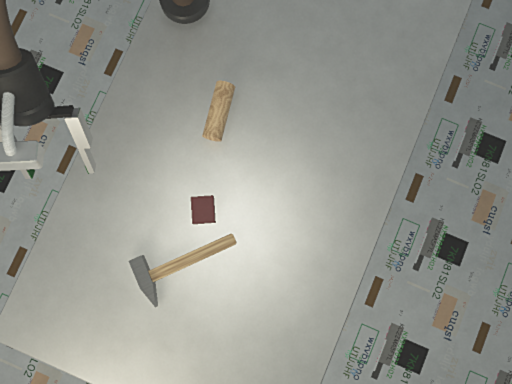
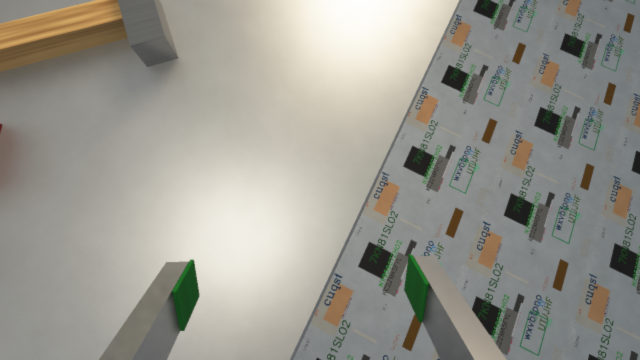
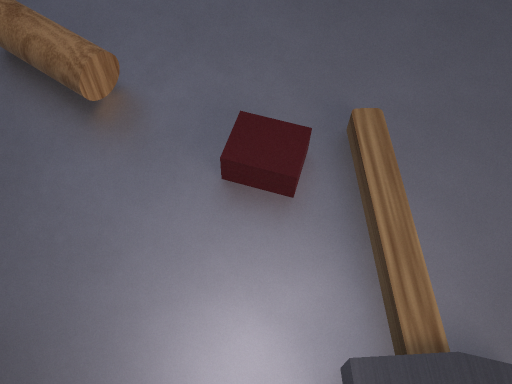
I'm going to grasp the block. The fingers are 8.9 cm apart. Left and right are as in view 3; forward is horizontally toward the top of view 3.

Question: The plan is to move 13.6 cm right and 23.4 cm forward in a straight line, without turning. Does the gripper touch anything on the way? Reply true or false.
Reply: false
